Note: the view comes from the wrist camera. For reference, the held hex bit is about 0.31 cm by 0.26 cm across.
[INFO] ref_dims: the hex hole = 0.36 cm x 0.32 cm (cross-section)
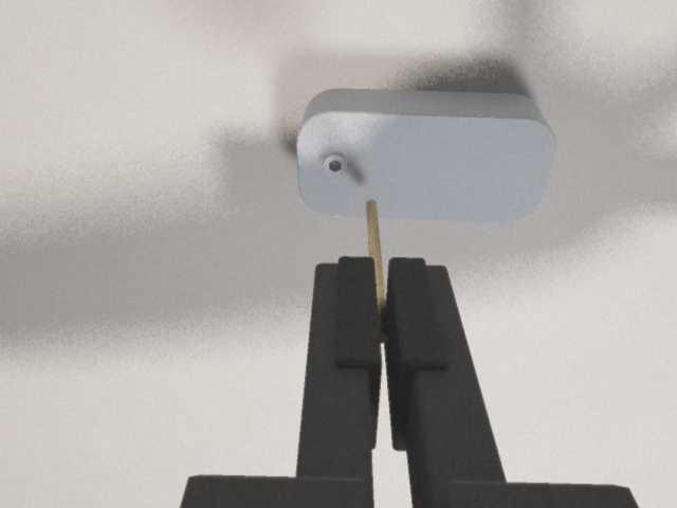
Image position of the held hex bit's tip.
(371, 203)
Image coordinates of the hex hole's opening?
(335, 166)
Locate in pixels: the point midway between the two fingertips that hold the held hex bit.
(378, 298)
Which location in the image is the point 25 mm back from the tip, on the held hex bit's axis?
(375, 254)
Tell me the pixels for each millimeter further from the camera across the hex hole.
3.4
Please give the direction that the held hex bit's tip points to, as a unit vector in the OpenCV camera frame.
[0.02, -0.54, 0.84]
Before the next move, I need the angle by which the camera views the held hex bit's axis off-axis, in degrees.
27
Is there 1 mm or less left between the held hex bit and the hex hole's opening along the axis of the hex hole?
No
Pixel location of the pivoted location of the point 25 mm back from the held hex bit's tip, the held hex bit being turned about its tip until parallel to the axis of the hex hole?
(368, 261)
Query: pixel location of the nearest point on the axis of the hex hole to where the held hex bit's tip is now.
(333, 172)
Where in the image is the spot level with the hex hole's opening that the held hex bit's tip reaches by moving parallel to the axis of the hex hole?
(371, 196)
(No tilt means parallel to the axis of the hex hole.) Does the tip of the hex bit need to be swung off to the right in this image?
Yes.
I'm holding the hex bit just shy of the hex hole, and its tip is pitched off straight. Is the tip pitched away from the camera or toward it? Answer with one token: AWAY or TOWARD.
AWAY
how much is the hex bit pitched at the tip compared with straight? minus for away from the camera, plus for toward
-5°
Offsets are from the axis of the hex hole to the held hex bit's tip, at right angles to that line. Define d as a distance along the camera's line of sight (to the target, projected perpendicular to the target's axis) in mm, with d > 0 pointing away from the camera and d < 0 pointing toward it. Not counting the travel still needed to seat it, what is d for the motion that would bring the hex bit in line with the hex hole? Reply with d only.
-8.2
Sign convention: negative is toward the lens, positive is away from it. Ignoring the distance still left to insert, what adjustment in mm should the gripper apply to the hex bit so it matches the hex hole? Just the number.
-8.2
